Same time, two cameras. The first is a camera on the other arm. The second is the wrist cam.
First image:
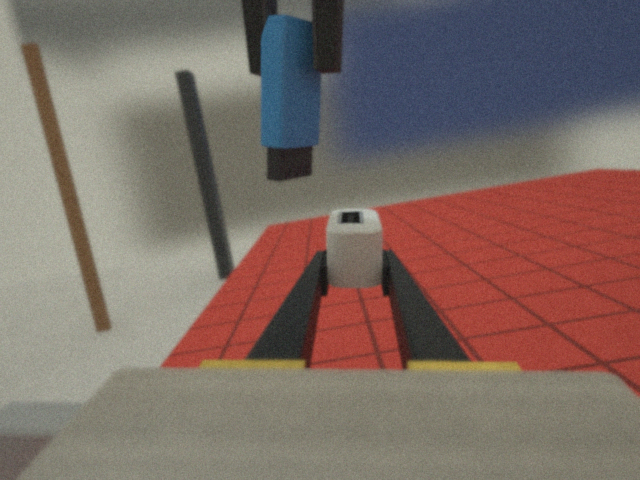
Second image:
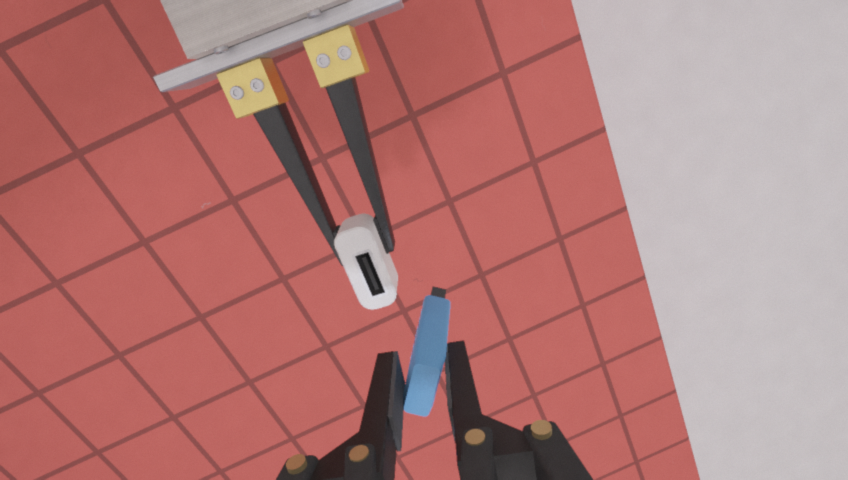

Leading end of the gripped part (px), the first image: (290, 177)
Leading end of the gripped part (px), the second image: (434, 308)
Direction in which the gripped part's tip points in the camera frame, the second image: [0.09, -0.35, 0.93]
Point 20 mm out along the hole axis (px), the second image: (364, 299)
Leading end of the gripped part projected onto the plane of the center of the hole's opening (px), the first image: (291, 209)
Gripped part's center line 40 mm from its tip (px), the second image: (424, 370)
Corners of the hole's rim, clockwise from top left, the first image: (342, 212), (359, 211), (360, 223), (340, 223)
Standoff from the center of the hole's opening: 11.1 mm
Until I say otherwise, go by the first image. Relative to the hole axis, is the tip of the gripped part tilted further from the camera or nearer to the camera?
Further
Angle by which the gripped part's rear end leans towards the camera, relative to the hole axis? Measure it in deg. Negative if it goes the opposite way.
+4.0
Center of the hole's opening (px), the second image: (370, 274)
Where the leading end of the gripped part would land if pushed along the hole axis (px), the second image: (433, 294)
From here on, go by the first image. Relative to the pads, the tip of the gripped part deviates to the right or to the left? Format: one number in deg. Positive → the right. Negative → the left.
-4.9
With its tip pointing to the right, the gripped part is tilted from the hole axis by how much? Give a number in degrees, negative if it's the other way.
-4.1
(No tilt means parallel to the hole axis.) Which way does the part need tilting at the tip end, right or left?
Right
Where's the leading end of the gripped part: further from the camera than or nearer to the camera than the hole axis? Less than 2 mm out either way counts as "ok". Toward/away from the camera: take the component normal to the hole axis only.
Further
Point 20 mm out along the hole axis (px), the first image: (349, 151)
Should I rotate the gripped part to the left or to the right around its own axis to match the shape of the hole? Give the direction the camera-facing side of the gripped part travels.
Right
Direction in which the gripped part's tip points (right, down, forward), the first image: [-0.04, 0.96, 0.29]
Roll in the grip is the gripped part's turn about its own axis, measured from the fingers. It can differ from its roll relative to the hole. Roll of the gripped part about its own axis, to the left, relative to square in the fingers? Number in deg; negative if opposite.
+22.2
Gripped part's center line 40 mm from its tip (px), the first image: (293, 53)
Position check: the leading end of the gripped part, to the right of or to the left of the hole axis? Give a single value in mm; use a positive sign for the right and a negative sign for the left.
-19.4
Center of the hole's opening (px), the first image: (350, 217)
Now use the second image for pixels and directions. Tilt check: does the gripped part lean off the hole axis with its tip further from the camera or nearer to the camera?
Further
